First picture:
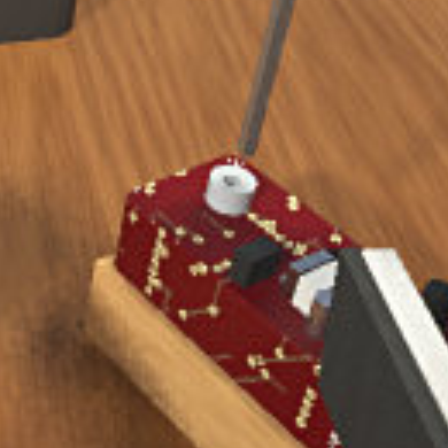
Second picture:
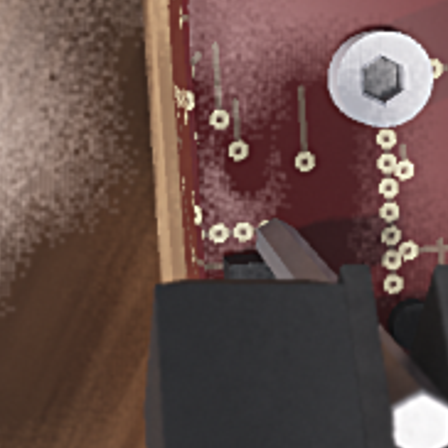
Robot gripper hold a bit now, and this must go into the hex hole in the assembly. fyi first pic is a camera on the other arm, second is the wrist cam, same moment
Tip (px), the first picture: (245, 152)
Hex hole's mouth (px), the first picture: (233, 179)
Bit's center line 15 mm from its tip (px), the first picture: (264, 78)
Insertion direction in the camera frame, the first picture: [-0.07, 0.82, 0.57]
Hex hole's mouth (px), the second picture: (385, 79)
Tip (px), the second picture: (274, 237)
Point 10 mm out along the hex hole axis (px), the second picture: (408, 83)
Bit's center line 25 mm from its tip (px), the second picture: (314, 289)
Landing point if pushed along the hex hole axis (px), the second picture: (248, 213)
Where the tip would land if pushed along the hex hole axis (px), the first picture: (224, 234)

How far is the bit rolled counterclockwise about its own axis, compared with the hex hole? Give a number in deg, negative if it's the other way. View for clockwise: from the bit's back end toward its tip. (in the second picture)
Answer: -5

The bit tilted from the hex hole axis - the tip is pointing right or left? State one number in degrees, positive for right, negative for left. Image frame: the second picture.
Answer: 1

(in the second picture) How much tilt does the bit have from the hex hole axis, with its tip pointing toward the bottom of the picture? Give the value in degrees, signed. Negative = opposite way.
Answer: -1

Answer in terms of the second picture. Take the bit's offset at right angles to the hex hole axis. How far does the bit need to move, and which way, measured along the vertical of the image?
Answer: 12.3 mm toward the top

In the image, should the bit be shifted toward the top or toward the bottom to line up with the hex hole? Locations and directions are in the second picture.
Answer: Toward the top

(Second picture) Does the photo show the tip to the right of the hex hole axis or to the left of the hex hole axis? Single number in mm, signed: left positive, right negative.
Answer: 12.2

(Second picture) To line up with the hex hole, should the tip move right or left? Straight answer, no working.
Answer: Right
